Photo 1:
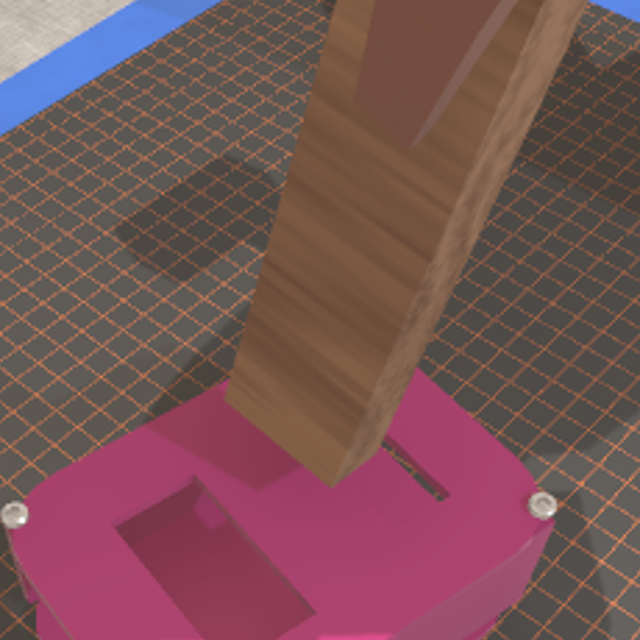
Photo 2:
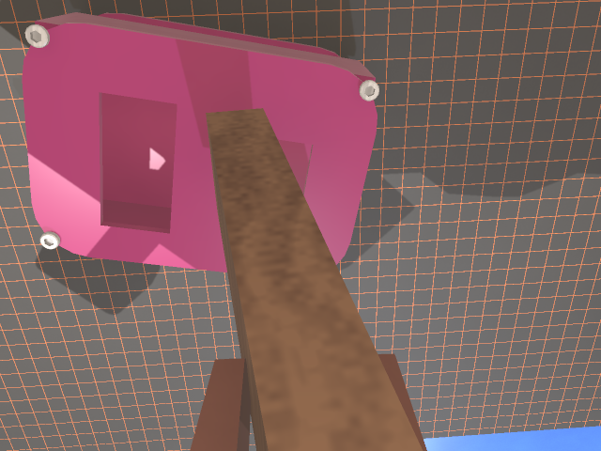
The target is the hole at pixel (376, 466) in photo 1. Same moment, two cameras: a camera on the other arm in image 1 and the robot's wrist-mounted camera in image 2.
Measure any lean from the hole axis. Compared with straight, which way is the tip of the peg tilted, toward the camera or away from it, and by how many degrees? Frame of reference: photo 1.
Toward the camera, 5°
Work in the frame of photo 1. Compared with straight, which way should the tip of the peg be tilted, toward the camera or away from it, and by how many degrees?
Away from the camera, 5°
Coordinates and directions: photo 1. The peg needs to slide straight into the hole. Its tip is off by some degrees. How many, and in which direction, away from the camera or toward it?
5 degrees, toward the camera.
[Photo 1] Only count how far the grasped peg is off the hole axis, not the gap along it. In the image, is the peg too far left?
Yes
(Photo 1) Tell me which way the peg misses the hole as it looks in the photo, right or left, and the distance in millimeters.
Left, 19 millimeters
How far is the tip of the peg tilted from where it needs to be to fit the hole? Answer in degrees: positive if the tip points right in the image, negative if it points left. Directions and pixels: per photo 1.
-10°
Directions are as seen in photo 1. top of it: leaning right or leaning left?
right
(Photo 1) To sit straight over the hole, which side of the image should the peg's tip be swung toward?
Right
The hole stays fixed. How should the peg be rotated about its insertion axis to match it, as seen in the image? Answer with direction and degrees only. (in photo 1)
clockwise 11 degrees
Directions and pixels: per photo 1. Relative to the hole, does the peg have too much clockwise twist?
No.
